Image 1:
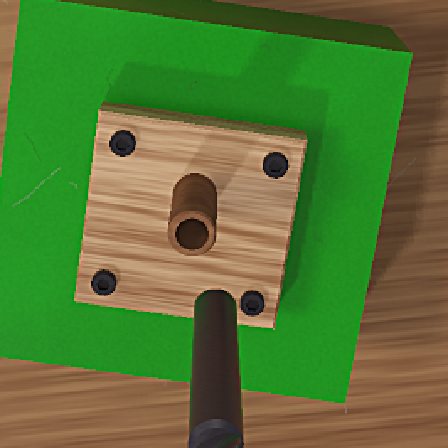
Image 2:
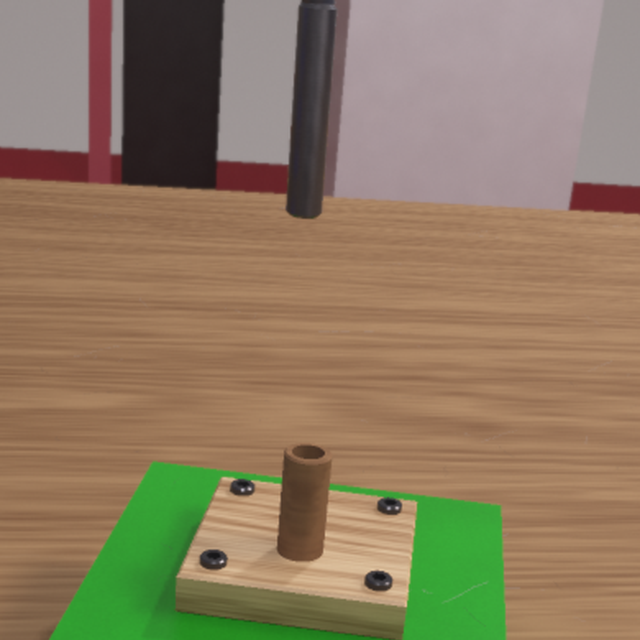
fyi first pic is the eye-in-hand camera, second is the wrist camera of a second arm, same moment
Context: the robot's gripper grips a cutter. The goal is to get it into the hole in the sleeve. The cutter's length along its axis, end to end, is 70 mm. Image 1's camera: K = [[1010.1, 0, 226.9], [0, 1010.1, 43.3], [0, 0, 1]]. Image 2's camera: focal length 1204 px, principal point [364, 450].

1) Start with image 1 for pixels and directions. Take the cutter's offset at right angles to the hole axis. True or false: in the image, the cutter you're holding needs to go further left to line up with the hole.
True
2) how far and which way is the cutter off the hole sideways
4.0 mm right
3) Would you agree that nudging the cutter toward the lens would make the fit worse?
Yes
